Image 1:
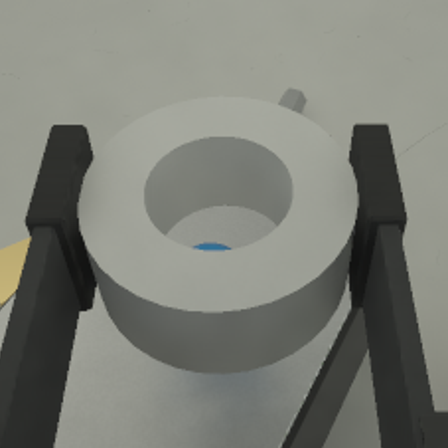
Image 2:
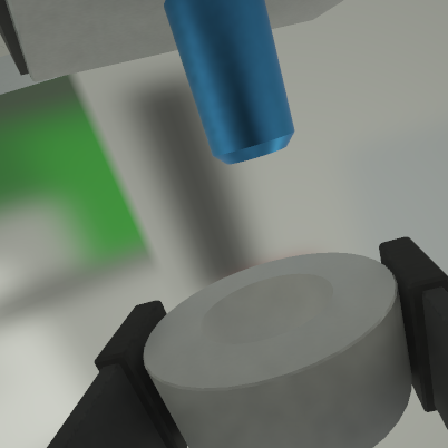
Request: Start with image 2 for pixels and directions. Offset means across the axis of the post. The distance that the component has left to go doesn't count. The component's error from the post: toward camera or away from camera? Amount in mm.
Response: Toward camera, 13.4 mm.
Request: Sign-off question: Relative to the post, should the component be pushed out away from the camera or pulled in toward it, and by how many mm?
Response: Out away from the camera, 13.4 mm
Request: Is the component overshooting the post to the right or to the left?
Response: left
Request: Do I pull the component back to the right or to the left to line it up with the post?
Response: right
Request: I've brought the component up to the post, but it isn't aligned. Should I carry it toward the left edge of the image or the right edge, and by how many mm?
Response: The right edge, 6.1 mm
